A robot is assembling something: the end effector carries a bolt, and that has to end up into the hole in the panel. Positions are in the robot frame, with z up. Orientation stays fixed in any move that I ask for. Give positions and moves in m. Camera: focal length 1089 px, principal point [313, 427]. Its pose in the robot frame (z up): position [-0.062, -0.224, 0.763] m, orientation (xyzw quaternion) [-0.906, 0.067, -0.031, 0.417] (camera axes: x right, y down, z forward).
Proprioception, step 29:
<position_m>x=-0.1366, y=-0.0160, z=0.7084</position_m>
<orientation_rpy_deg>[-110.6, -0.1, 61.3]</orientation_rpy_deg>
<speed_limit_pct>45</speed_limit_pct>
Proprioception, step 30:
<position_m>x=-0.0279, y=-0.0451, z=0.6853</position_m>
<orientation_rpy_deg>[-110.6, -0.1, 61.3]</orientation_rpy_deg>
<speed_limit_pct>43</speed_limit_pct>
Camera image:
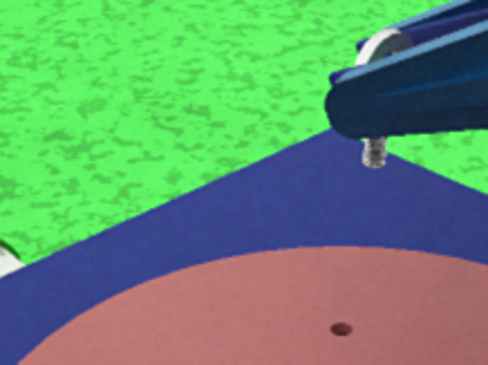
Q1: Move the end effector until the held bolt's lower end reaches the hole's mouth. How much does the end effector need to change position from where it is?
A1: x=-0.0079, y=-0.0143, z=-0.0259

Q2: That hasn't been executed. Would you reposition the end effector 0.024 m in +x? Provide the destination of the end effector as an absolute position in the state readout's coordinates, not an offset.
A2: x=-0.0039, y=-0.0451, z=0.6853
